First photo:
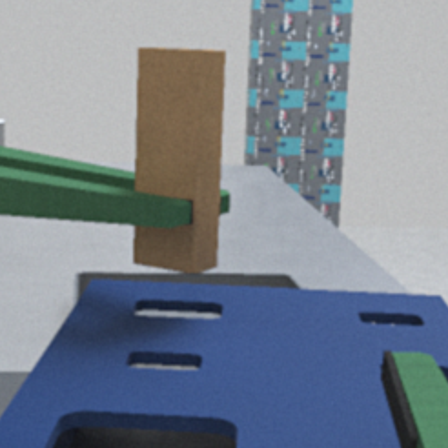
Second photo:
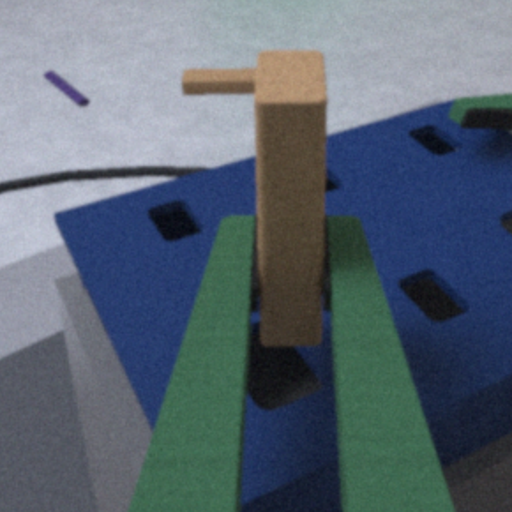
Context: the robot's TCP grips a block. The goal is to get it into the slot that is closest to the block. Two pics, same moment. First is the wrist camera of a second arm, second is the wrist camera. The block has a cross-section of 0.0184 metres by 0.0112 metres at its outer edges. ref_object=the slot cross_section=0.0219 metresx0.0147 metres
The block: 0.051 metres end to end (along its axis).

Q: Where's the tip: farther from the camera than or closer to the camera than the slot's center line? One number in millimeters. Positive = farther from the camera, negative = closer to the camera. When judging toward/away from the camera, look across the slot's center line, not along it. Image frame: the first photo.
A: -4
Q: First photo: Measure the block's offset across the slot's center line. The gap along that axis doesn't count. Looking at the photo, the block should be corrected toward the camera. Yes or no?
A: No
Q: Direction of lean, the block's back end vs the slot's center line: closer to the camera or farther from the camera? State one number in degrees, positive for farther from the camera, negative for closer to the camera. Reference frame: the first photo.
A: 0
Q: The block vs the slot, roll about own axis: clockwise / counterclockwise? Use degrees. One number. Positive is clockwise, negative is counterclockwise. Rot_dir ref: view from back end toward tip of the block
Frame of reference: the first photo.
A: 28
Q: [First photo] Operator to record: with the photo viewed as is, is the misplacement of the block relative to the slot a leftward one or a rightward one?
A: Leftward
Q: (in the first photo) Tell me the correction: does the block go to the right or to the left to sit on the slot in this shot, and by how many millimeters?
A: To the right, 1 millimeter
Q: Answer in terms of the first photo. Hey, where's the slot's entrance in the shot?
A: (178, 308)
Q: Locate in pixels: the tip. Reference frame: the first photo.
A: (175, 265)
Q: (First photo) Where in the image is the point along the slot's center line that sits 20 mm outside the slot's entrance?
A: (180, 228)
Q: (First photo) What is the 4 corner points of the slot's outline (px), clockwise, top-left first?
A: (137, 298), (223, 302), (221, 319), (130, 314)
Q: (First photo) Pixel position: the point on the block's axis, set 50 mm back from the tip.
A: (181, 52)
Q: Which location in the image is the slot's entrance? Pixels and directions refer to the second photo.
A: (270, 361)
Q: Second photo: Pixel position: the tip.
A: (291, 311)
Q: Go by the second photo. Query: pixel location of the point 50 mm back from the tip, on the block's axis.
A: (290, 79)
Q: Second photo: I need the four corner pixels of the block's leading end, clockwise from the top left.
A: (263, 279), (318, 279), (321, 347), (260, 347)
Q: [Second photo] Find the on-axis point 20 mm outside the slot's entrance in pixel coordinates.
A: (269, 283)
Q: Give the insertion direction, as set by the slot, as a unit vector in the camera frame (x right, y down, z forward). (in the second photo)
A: [-0.01, 0.87, 0.49]
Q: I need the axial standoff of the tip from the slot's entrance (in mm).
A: 12 mm
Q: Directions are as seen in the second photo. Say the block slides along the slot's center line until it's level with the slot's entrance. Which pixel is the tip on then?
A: (291, 356)
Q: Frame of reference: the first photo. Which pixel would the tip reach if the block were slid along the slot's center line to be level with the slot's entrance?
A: (173, 313)
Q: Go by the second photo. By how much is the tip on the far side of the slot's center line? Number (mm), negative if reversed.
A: 1
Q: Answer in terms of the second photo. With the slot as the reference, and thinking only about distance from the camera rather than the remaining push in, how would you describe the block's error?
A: Further from the camera than the target
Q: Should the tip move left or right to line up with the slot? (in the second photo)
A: Left
